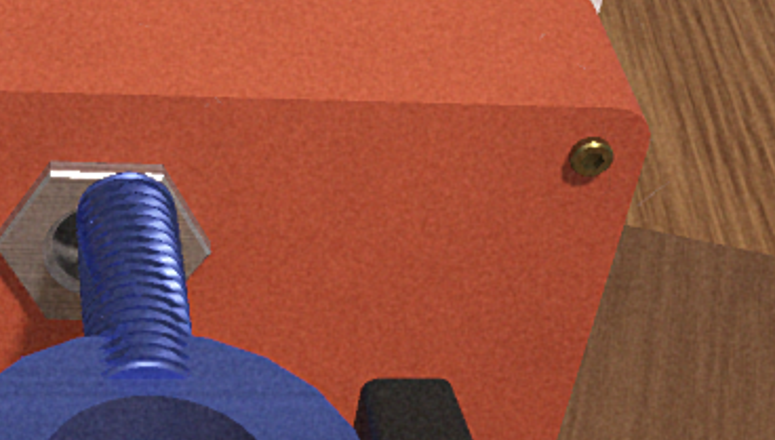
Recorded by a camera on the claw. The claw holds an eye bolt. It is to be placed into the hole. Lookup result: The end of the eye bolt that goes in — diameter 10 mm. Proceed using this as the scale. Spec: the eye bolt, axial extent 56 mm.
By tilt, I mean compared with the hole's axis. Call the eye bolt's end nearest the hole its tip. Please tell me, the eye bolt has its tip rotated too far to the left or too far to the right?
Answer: Too far to the left.
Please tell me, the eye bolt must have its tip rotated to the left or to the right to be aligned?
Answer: To the right.
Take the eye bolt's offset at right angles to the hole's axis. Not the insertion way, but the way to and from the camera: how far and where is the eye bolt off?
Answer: 10 mm too close to the camera
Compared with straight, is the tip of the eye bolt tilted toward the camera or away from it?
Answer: The tip is tilted 2° toward the camera.
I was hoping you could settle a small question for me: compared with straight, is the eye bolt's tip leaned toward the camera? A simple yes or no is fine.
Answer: Yes
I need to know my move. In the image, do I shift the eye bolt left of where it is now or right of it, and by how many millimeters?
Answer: Left of it, 2 mm
